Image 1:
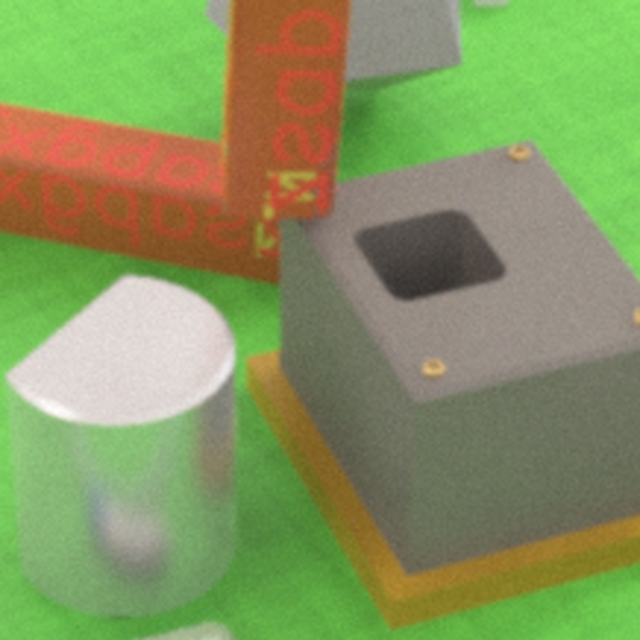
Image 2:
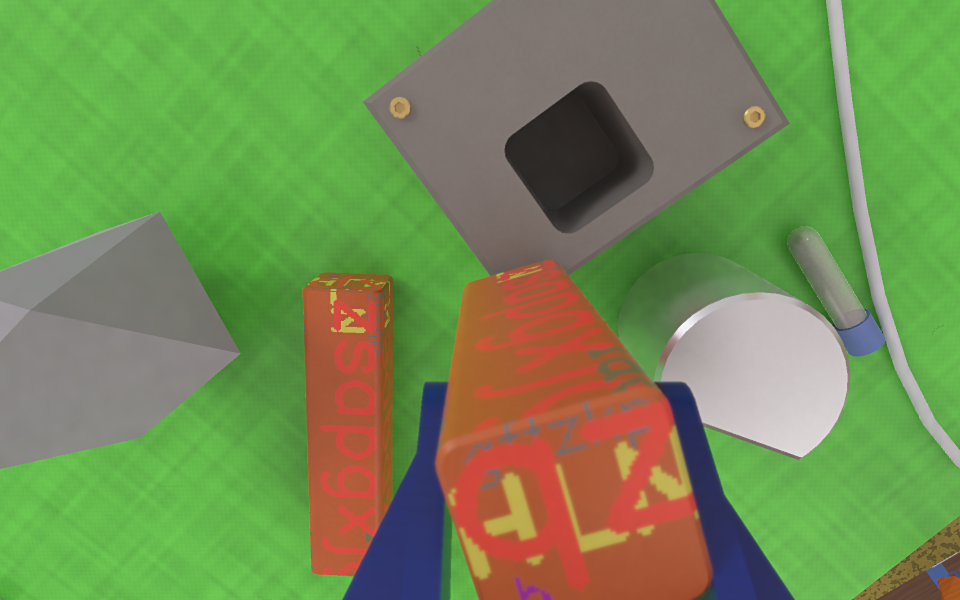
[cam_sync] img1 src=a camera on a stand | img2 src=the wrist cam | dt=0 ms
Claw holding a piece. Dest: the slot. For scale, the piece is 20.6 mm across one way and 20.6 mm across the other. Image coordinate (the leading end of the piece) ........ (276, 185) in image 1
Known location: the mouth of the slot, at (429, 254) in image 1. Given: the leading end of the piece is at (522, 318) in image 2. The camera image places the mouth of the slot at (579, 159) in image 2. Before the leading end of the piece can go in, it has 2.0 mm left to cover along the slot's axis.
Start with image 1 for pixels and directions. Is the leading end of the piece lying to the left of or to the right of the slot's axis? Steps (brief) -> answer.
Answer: Tip at (276, 185), slot at (429, 254)
Gap along the axis ≈ 2.0 mm
Pushed straight in, it lands at (276, 193)
Its miss has a component of 154.7 px to the left
Scale that way ≈ 5.4 px/mm
Offset = 154.7 / 5.4 = 28.6 mm
Final answer: Left
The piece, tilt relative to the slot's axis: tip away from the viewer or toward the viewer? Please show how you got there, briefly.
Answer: If it were straight, the piece would be seen about 54° from end-on
It's seen about 52° from end-on
Its back end leans 54 - 52 = 2° toward the viewer, so its tip points away from the viewer
Final answer: Away
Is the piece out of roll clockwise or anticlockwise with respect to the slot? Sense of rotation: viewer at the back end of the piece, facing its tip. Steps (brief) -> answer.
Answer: Across its tip, its midline runs from (224, 183) to (328, 186)
Matched to the slot, that would run from (228, 194) to (325, 175)
So it's rolled about 19° clockwise
Final answer: Clockwise
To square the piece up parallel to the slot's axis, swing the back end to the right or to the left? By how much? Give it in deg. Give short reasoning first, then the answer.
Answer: Tip at (276, 185)
30 mm back along its center line: (285, 51)
If it were straight, that would be at (278, 47)
The difference has a component of 8.0 px to the right
At about 5.58 px/mm, that's 8.0 / 5.58 = 1.4 mm
Its back end leans asin(1.4 / 30) = 3° that way, so its tip points to the left
Final answer: 3 deg left
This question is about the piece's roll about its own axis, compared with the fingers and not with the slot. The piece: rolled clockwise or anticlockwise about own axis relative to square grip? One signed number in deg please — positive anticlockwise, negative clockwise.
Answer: +16
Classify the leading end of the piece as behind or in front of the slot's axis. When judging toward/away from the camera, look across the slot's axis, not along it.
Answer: Behind
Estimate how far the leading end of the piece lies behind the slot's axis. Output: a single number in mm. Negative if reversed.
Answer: +17.3
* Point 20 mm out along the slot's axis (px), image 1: (434, 164)
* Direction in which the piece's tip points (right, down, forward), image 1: [-0.06, 0.67, 0.74]
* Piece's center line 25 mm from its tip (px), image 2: (531, 350)
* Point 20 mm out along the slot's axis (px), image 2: (592, 164)
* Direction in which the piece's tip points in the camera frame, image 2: [0.00, -0.18, 0.98]
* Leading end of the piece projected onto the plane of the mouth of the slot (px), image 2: (522, 315)
